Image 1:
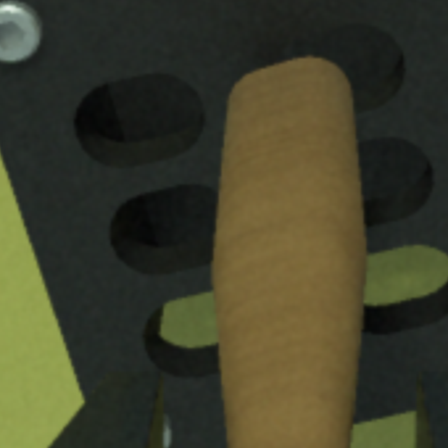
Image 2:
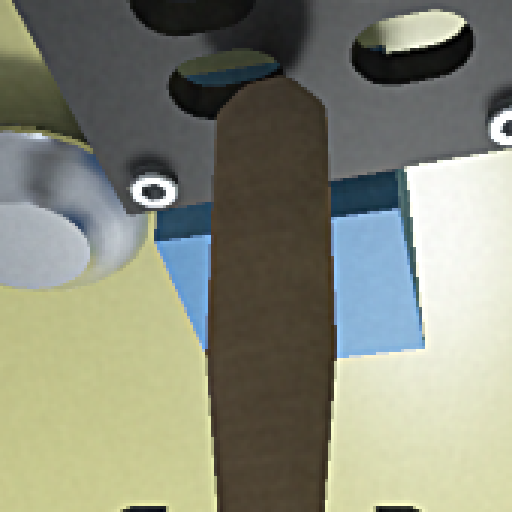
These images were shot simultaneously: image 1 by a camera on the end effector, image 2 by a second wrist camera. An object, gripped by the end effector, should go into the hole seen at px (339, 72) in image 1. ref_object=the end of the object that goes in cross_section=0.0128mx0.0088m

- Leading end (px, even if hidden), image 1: (289, 86)
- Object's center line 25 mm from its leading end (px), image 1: (289, 205)
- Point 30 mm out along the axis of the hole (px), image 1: (350, 215)
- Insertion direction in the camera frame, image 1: [0.00, -0.26, 0.97]
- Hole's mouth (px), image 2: (226, 85)
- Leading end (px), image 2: (271, 96)
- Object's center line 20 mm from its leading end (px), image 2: (271, 229)
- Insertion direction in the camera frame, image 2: [0.00, -0.79, 0.62]
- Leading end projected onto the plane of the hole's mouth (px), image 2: (271, 82)
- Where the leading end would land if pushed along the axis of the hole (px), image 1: (289, 77)
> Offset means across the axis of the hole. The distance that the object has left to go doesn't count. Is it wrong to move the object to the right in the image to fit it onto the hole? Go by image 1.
No
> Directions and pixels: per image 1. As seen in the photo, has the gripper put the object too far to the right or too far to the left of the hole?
It has put it too far to the left.
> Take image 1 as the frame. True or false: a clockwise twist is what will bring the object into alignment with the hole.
True
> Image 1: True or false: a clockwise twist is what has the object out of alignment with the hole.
False
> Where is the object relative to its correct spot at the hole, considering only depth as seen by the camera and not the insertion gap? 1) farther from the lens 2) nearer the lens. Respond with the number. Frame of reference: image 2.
2
